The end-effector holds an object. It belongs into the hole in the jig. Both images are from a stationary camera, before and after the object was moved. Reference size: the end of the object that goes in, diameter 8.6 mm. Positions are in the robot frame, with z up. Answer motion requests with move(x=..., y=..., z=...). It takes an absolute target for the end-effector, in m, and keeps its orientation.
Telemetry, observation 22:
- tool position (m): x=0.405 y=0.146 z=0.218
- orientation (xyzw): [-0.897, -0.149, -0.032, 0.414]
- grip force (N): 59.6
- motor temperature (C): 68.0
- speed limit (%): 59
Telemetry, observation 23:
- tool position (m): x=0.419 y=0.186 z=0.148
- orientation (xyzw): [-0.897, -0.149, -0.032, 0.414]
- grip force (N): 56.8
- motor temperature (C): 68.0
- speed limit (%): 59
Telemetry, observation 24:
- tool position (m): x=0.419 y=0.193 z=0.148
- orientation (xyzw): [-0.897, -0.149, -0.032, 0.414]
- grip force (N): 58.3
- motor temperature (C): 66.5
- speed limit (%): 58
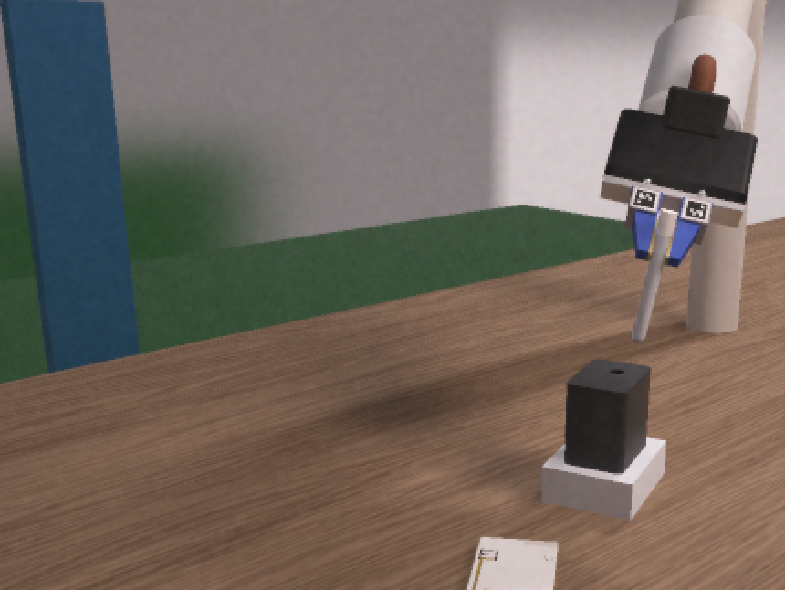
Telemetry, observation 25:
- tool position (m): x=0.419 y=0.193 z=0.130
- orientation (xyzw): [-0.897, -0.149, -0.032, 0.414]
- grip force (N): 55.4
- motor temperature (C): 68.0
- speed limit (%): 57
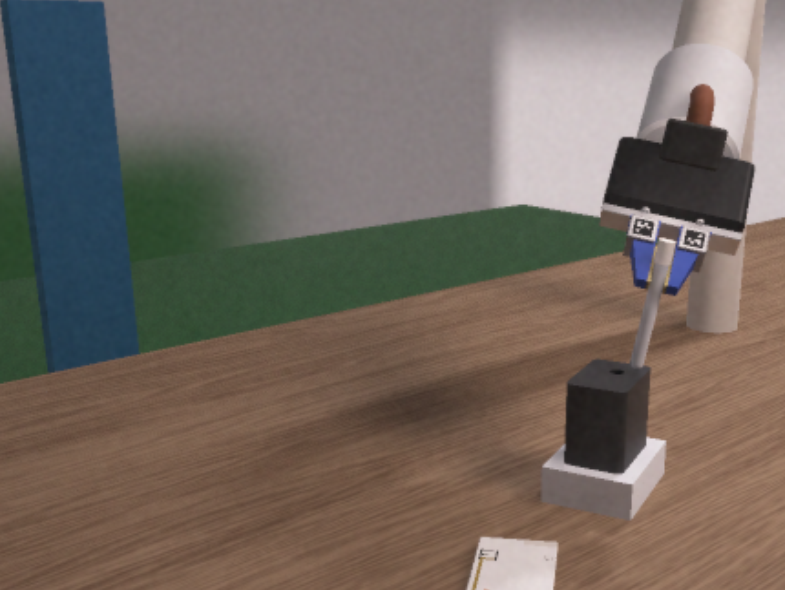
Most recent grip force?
55.4 N

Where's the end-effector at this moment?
x=0.419 y=0.193 z=0.130

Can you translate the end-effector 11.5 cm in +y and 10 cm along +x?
move(x=0.519, y=0.308, z=0.130)
